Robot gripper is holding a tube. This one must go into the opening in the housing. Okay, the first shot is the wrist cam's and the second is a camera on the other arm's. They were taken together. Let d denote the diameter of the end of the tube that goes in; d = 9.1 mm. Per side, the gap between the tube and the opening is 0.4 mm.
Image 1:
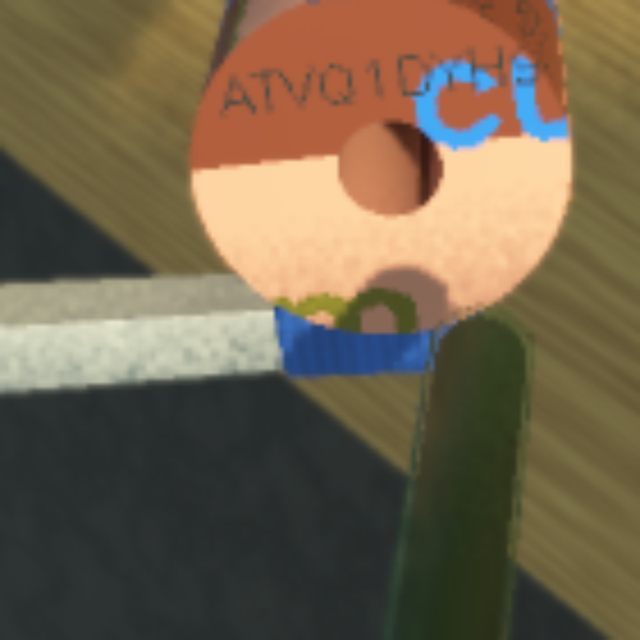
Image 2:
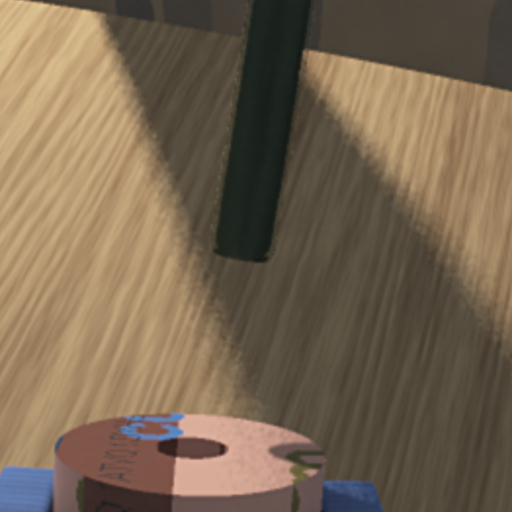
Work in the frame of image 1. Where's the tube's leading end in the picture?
(482, 344)
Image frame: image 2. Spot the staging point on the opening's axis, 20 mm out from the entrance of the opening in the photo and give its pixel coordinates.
(198, 301)
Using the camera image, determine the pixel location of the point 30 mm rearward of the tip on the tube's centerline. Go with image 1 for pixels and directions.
(453, 579)
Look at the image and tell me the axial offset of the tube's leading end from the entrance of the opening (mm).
25 mm
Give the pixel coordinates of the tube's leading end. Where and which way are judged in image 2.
(240, 255)
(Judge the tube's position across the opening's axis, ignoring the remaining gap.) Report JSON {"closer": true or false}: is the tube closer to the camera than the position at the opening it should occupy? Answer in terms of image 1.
{"closer": false}
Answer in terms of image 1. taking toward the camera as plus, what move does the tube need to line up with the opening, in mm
+4 mm
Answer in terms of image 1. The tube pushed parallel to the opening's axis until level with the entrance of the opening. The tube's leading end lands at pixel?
(481, 213)
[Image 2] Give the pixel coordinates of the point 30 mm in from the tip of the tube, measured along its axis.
(276, 38)
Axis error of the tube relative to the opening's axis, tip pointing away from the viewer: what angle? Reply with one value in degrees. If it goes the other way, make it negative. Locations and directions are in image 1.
-7
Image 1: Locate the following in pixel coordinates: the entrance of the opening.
(390, 169)
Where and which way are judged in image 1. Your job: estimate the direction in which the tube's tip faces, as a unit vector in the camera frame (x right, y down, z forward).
[0.10, -0.64, 0.76]
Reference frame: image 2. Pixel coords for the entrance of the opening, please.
(191, 447)
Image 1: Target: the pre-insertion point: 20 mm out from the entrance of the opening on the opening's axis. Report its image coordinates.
(383, 266)
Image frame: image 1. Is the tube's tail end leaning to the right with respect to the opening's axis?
no
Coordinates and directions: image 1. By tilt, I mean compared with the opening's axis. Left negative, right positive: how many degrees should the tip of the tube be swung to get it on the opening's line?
-4°
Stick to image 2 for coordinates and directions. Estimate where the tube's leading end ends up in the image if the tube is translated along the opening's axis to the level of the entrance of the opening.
(232, 432)
